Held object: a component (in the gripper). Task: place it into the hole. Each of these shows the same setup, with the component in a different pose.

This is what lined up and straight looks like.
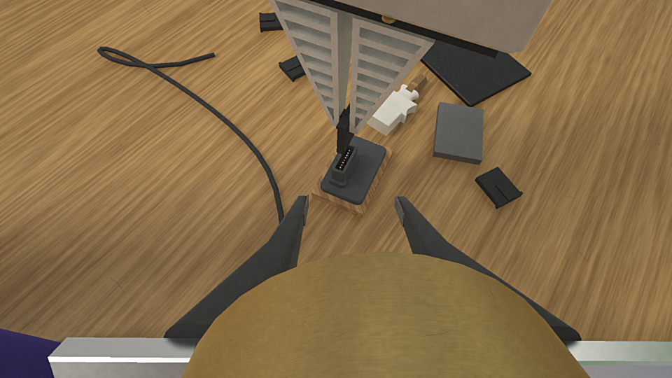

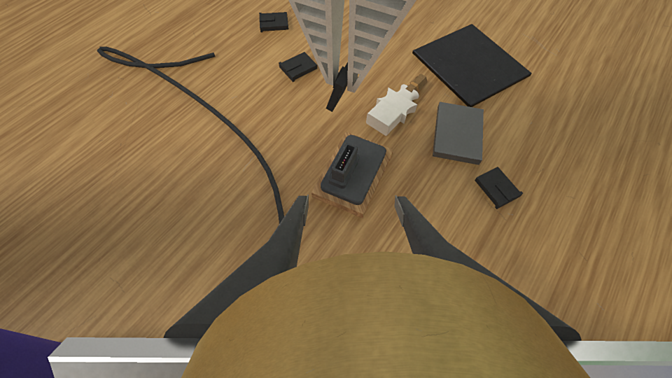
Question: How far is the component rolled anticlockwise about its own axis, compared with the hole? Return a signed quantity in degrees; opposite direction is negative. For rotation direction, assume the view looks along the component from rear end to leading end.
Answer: 1
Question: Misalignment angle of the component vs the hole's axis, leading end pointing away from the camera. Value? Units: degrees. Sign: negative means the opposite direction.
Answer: 5
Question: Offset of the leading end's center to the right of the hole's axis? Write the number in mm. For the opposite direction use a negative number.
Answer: -7.7
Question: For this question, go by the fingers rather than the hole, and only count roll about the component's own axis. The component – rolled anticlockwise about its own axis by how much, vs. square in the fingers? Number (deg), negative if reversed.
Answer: 0
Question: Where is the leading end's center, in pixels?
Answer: (335, 99)

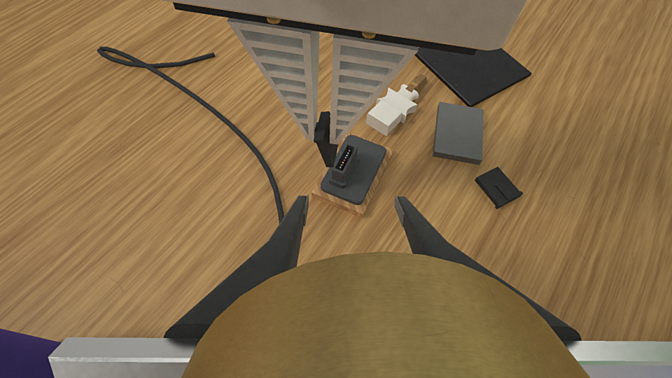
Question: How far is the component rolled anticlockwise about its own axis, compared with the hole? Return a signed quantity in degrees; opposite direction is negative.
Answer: 15
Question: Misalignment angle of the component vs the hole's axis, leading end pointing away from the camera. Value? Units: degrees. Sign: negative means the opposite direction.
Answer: -4
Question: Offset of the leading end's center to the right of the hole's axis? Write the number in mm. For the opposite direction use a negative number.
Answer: -7.5
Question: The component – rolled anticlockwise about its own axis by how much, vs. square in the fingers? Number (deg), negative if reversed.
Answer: 0
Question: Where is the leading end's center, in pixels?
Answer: (332, 154)

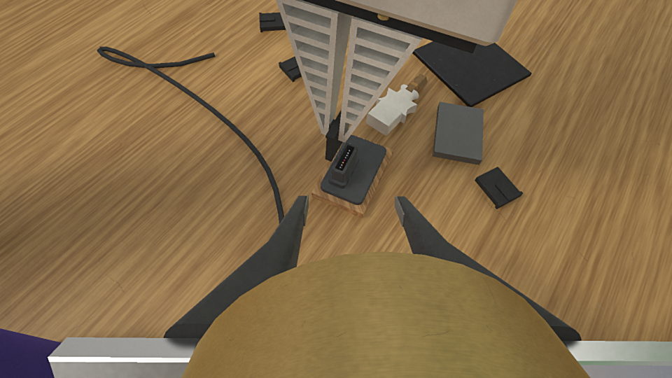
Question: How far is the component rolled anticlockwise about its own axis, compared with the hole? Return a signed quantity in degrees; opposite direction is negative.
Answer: 0
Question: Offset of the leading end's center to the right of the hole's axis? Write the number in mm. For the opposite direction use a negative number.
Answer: -6.8
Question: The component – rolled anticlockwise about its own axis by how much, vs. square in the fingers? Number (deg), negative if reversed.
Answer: 0
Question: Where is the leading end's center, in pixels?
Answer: (334, 149)

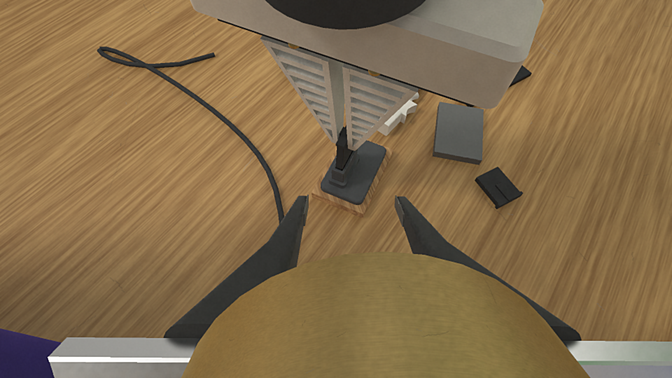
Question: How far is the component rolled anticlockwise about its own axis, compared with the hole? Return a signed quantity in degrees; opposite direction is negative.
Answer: 0
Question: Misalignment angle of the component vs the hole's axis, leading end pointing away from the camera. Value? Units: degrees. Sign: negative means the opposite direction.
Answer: 0
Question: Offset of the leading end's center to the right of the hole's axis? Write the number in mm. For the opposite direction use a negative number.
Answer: 0.0
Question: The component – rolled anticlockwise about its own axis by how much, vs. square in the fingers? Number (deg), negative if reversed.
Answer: 0
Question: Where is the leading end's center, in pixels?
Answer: (345, 156)

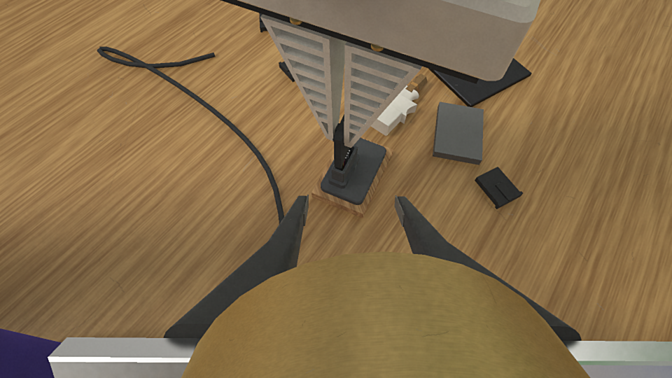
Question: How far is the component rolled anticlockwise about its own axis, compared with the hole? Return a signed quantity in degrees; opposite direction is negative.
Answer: 6
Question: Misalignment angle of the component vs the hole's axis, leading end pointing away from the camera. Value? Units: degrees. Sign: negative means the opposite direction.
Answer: -6
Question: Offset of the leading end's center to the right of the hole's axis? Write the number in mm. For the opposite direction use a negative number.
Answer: -1.7
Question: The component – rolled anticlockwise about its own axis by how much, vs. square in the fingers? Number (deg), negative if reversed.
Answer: 6
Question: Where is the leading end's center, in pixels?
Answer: (342, 156)

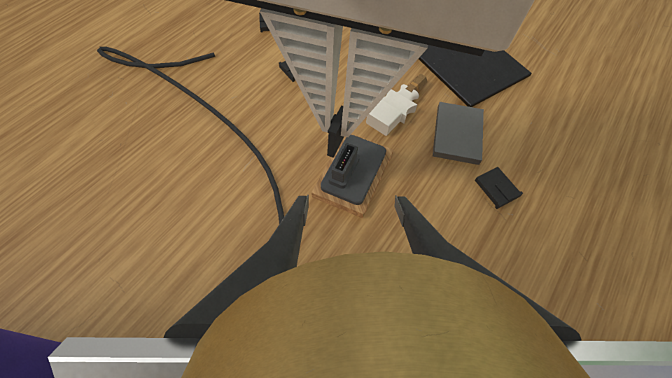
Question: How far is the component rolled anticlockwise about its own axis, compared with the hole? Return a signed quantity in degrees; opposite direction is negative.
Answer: 3
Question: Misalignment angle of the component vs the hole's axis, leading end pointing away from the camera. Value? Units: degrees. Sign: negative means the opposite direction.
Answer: -1
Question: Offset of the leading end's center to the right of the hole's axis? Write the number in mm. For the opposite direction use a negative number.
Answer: -6.0
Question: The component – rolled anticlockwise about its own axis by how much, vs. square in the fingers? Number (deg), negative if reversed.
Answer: -8
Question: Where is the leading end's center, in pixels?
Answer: (336, 145)
